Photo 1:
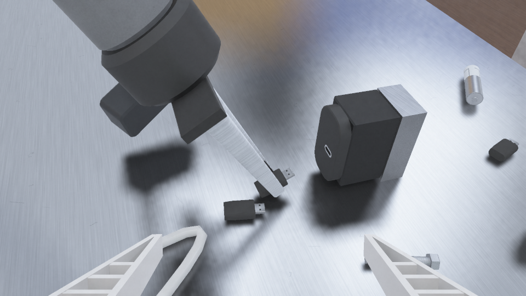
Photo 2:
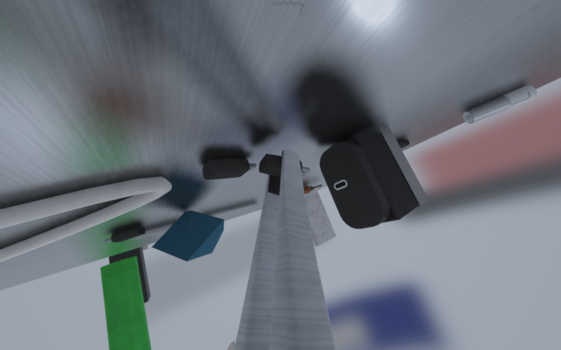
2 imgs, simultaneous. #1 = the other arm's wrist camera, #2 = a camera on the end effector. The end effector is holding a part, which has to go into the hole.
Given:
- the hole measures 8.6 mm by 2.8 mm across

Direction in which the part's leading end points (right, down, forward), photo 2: [0.90, 0.16, 0.41]

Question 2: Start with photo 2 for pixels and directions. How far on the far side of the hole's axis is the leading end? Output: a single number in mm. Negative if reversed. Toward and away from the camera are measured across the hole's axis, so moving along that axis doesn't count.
2

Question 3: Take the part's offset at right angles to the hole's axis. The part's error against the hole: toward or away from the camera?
Away

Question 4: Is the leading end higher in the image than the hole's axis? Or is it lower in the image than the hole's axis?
Higher

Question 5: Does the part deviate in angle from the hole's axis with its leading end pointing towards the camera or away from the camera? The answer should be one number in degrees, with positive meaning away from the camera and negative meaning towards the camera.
-9

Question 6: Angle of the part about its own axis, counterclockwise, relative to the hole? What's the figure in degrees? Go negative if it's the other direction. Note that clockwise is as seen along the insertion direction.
2
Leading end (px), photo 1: x=292, y=171
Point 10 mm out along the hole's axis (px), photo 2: x=331, y=187
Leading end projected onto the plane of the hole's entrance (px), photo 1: x=325, y=164
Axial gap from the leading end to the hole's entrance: 25 mm
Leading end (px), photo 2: x=306, y=172
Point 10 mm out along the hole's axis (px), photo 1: x=314, y=153
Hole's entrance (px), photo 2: x=340, y=185

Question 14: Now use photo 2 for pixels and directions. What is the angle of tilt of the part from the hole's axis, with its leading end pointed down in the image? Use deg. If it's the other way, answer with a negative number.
20

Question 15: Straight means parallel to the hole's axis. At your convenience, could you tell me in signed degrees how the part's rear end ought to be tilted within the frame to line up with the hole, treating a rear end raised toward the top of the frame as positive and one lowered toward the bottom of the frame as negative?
-20°
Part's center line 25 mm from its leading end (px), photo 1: x=261, y=188
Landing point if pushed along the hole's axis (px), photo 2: x=332, y=167
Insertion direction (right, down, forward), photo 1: [0.95, -0.18, 0.24]
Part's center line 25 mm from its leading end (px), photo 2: x=267, y=164
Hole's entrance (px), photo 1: x=328, y=151

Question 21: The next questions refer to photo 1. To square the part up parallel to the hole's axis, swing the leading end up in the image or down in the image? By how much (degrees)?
Down, 18°

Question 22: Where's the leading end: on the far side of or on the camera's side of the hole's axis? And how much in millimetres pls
Far side, 10 mm

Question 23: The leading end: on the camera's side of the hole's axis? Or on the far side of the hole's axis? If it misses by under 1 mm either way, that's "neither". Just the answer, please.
Far side
